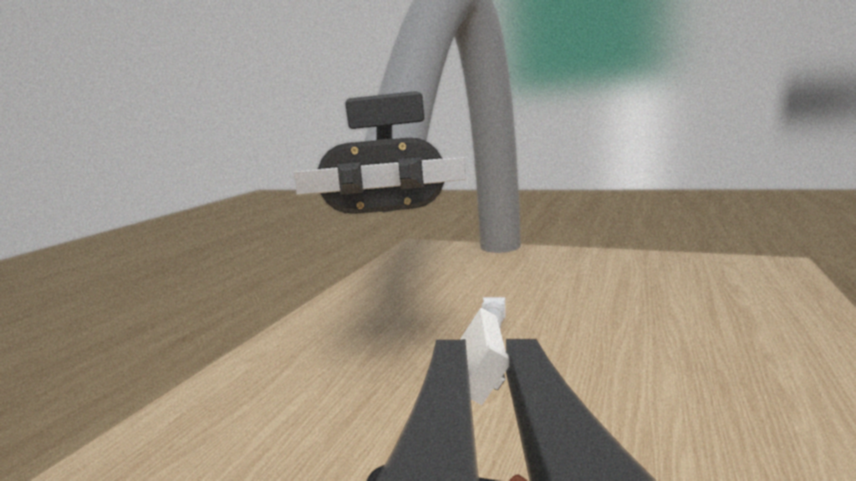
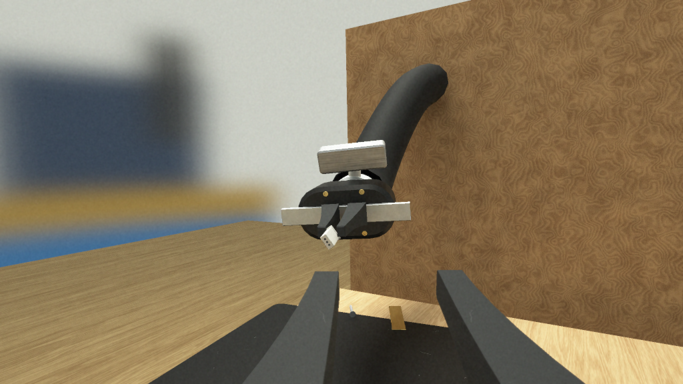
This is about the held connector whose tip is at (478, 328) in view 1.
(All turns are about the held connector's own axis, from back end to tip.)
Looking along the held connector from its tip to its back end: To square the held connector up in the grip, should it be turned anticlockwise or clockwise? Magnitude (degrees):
Clockwise, 32 degrees
